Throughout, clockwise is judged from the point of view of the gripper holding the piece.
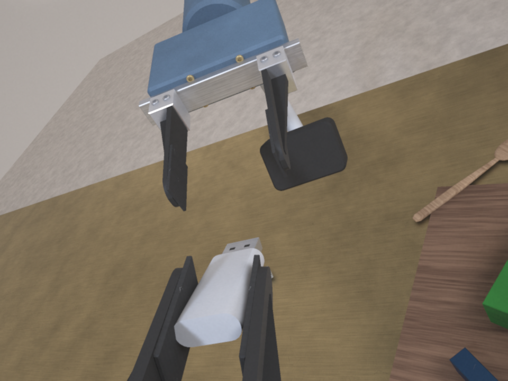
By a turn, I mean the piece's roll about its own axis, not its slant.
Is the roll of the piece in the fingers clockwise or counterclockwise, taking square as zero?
counterclockwise
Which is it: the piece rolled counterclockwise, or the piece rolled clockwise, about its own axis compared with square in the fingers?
counterclockwise
